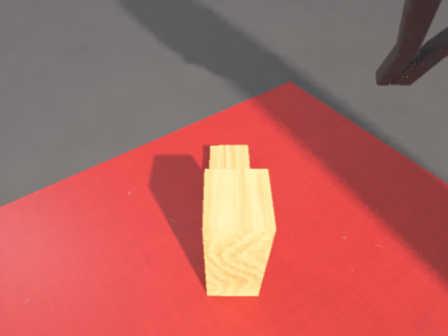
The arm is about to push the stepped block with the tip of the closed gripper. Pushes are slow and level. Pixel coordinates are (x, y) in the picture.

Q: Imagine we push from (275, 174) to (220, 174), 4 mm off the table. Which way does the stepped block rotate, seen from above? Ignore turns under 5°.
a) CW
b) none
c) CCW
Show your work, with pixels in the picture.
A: In the picture, it goes mostly left.
The center of mass is at (232, 222). Projected to the push's height, it's at (231, 243).
The push's line passes above the center of mass.
Pushing left, above the center of mass, turns it counterclockwise.
Answer: c
